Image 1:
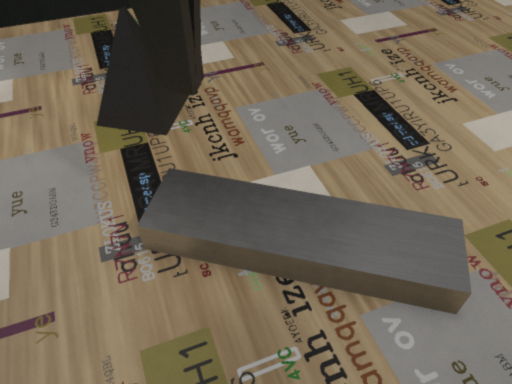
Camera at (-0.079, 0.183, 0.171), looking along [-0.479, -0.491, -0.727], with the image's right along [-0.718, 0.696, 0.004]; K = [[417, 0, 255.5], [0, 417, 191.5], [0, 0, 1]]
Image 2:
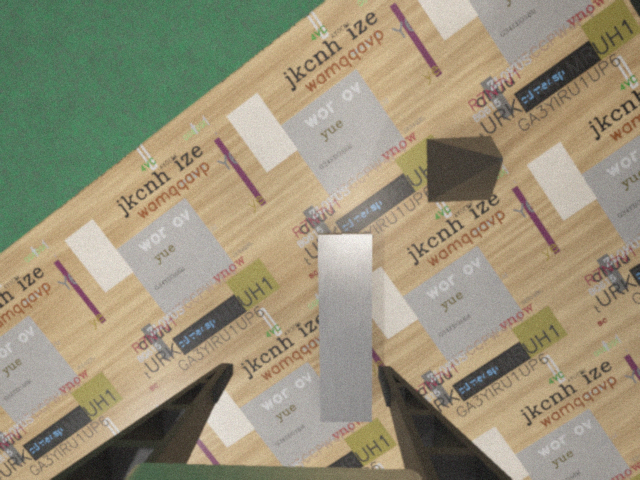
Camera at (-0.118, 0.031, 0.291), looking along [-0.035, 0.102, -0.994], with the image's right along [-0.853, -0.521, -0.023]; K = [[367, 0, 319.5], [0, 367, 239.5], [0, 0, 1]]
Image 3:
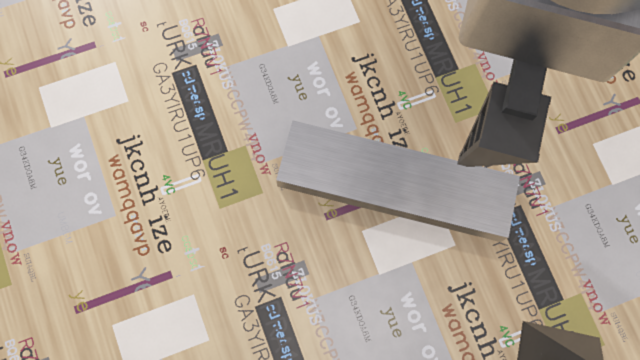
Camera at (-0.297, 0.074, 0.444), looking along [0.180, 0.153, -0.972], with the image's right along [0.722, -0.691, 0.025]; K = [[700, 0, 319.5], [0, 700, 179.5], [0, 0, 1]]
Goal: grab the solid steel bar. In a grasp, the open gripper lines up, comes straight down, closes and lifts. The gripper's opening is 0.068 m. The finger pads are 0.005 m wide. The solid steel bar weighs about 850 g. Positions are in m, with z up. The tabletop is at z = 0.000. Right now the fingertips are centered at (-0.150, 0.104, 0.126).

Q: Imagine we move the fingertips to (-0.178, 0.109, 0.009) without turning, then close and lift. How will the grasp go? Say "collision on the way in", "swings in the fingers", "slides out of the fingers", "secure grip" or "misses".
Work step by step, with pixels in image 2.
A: Open fingertips: (298, 324) and (383, 326)
Their height above the table: 0.009 m
Way in: clear.
The fingers overlap it by 0.009 m from their tips.
Width at the pads: 0.040 m
Once gripped, the pads press on it head-on.
Weight: about 850 g
Center of mass: (345, 326), 0.001 m horizontally from the middle of where it's gripped
The pads can hold that.
Answer: secure grip

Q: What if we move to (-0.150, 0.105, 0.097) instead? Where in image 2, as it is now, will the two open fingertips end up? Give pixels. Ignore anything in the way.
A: (245, 346) and (369, 348)

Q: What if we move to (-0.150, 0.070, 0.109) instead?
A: (275, 298) and (409, 300)
